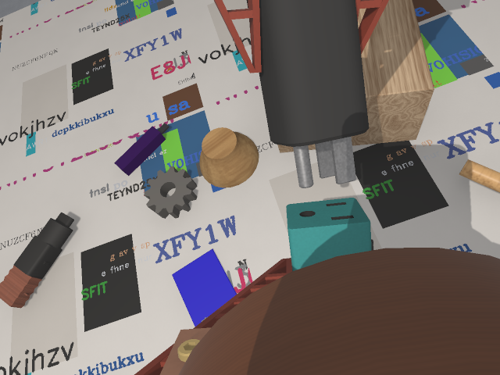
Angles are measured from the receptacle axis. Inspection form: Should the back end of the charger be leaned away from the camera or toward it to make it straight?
The back end should be leaned 4° toward the camera.
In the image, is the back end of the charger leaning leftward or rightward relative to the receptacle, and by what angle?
Leftward, 3°
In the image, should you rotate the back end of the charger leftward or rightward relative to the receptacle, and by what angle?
Rightward, 3°
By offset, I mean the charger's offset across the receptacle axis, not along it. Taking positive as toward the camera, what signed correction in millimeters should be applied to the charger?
-2.8 mm
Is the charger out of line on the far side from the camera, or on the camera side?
On the camera side, 2.8 mm.
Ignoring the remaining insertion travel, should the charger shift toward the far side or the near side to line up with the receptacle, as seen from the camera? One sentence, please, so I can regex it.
It should shift toward the far side.
